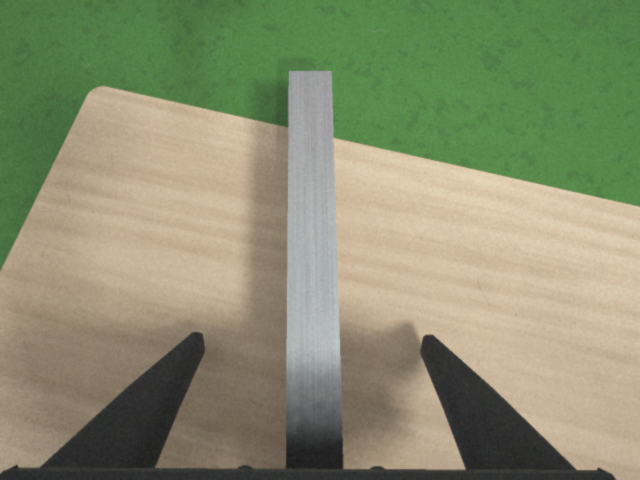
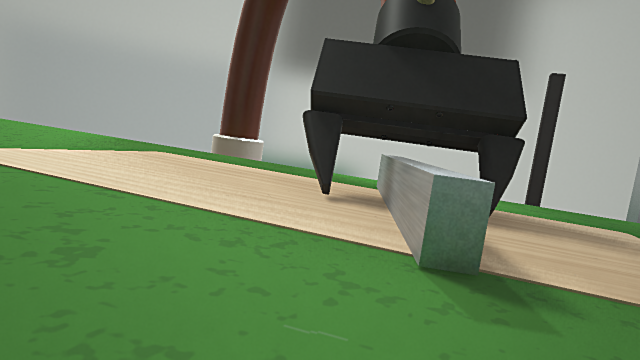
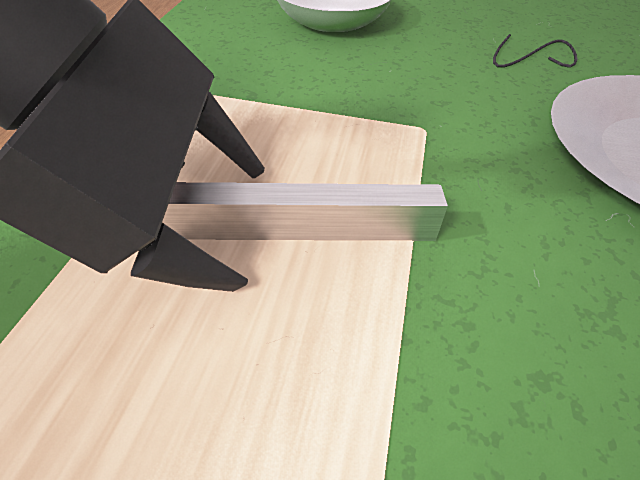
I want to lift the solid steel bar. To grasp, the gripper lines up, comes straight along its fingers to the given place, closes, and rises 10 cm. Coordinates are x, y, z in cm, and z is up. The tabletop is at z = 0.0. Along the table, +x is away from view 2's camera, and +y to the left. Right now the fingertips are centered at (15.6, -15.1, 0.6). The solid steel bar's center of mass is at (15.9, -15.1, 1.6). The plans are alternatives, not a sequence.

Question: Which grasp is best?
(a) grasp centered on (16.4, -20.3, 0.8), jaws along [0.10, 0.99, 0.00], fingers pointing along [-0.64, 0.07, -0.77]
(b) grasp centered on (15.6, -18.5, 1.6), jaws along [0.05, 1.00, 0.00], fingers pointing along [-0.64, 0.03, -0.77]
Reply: (b)

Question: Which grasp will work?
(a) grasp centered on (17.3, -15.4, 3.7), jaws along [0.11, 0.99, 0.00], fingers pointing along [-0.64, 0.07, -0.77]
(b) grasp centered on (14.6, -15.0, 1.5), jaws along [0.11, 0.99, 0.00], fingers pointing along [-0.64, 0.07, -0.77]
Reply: (b)

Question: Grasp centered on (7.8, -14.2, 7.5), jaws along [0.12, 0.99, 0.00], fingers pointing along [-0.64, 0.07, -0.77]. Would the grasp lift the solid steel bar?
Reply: No

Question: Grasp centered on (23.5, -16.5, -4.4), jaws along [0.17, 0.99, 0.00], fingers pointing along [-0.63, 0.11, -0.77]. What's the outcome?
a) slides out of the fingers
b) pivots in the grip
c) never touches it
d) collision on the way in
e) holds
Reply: d

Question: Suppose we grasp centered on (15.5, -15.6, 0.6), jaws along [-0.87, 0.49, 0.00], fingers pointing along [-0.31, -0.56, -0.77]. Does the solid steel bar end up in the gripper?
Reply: No

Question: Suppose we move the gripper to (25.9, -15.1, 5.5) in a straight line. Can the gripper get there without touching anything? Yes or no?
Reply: Yes

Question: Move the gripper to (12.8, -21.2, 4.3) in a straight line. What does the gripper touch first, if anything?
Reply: The solid steel bar
